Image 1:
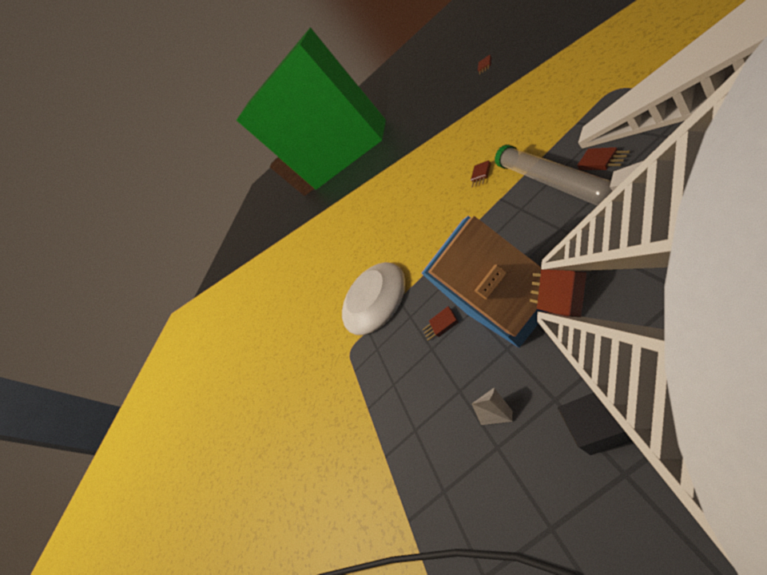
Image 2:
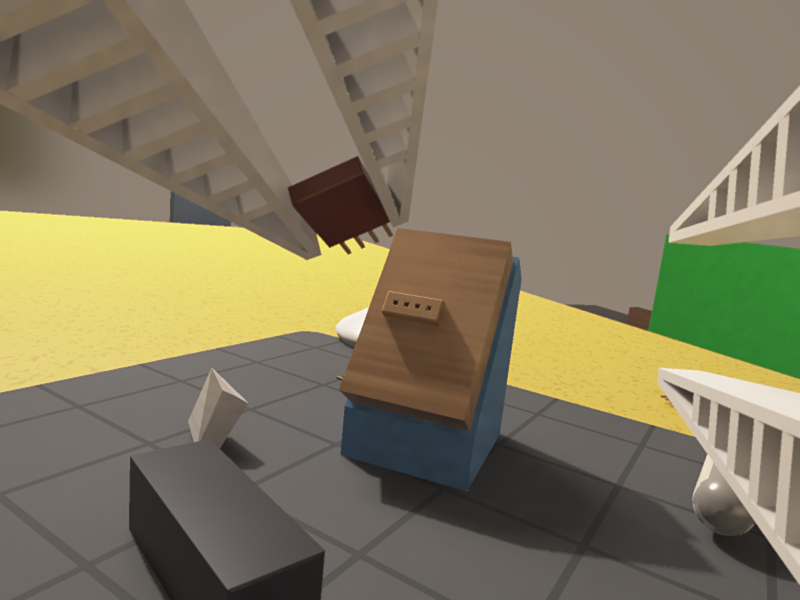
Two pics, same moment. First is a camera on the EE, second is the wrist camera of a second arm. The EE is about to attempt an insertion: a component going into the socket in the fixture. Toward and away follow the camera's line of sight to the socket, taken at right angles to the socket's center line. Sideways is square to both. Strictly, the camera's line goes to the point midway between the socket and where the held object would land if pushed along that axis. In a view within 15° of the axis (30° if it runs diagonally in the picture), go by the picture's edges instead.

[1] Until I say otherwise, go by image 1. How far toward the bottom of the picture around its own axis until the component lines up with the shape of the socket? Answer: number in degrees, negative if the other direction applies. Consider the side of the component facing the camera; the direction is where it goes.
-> -33.5

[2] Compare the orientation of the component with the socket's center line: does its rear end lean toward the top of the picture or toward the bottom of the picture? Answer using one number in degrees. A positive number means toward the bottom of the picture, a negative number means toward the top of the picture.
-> 4.0

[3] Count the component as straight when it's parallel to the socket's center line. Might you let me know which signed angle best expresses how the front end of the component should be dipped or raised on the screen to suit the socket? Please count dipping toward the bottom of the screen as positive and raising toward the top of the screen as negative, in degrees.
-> +4.0°

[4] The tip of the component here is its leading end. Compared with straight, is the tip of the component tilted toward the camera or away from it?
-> The tip is tilted 5.5° toward the camera.

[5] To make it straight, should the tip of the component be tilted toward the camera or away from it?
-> The tip should be tilted 5.5° away from the camera.

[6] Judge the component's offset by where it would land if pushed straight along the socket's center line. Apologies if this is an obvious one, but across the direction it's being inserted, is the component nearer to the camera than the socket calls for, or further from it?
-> further

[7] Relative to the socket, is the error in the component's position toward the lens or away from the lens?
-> Away from the lens

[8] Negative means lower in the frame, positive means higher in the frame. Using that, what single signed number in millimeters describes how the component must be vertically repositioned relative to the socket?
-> +2.3 mm
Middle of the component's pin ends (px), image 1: (532, 287)
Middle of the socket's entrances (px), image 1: (491, 281)
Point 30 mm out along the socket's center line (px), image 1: (514, 281)
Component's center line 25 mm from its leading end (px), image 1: (573, 294)
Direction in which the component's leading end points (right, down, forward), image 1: [-0.10, -0.09, 0.99]
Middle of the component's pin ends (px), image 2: (370, 243)
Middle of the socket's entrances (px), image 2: (411, 305)
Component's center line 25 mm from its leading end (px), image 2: (328, 185)
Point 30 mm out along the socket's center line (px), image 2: (385, 250)
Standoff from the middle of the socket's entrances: 39.7 mm
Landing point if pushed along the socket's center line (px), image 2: (408, 318)
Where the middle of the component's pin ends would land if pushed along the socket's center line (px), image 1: (498, 286)
